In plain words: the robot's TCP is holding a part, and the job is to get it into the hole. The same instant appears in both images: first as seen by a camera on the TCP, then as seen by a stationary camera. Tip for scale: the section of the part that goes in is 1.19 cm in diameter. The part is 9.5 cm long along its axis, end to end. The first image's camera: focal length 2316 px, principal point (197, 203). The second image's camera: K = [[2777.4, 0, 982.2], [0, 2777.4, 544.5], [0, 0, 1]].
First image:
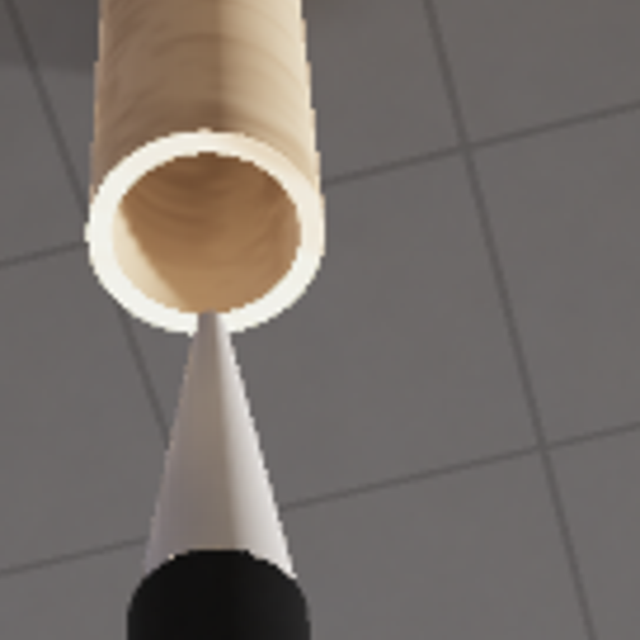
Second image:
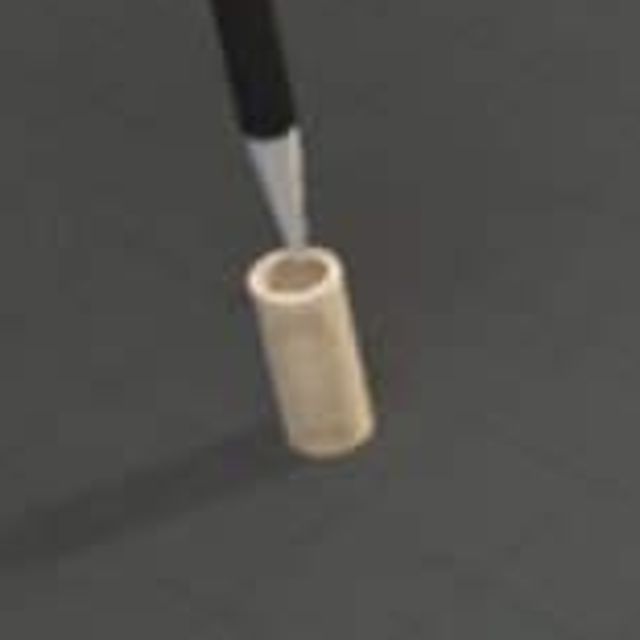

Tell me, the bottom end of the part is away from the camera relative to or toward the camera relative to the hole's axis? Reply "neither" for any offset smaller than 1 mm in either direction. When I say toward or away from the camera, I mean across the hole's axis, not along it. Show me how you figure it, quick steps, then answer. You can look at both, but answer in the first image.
The first image: tip at (210, 321), hole at (206, 235)
The second image: tip at (299, 260), hole at (294, 274)
Let g be the gap along the axis, d the offset away from the first image's camera, and s the offset to the right in the first image
s ≈ 0.2 mm
In the first image it looks 7.4 mm out along the axis: 0.53 g + 0.85 d = 7.4
In the second image it looks 3.0 mm out along the axis: 0.81 g - 0.54 d + 0.21 s = 3.0
Solving: g = 6.7 mm, d = 4.5 mm
Answer: away
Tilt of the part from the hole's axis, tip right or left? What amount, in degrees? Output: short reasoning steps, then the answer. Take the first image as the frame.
Tip at (210, 321)
30 mm back along its center line: (216, 549)
If it were straight, that would be at (216, 549)
The difference has a component of 0.0 px left
At about 13.43 px/mm, that's 0.0 / 13.43 = 0.0 mm
Its back end leans asin(0.0 / 30) = 0° that way
Answer: 0 degrees
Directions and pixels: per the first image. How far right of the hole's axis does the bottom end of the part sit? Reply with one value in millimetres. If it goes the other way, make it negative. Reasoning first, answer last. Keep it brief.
Tip at (210, 321), hole at (206, 235)
Gap along the axis ≈ 6.6 mm
Pushed straight in, it lands at (209, 279)
Its miss has a component of 2.1 px right
Scale that way ≈ 11.43 px/mm
Offset = 2.1 / 11.43 = 0.2 mm
Answer: 0.2
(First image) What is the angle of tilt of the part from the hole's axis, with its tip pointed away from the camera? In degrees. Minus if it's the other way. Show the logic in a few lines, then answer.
Tip at (210, 321)
30 mm back along its center line: (216, 549)
If it were straight, that would be at (216, 549)
The difference has a component of 0.0 px toward the camera
At about 10.53 px/mm, that's 0.0 / 10.53 = 0.0 mm
Its back end leans asin(0.0 / 30) = 0° that way
Answer: 0
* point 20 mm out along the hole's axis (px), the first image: (209, 369)
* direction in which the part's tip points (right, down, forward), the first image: [-0.01, -0.52, 0.86]
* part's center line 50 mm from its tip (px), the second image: (258, 78)
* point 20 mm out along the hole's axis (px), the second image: (278, 205)
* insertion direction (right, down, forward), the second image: [0.02, 0.74, 0.68]
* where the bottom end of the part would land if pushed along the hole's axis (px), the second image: (304, 283)
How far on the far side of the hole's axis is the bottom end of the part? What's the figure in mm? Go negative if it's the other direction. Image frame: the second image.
-4.2
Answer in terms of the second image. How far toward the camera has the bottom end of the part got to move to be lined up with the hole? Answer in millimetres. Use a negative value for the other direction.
-4.2
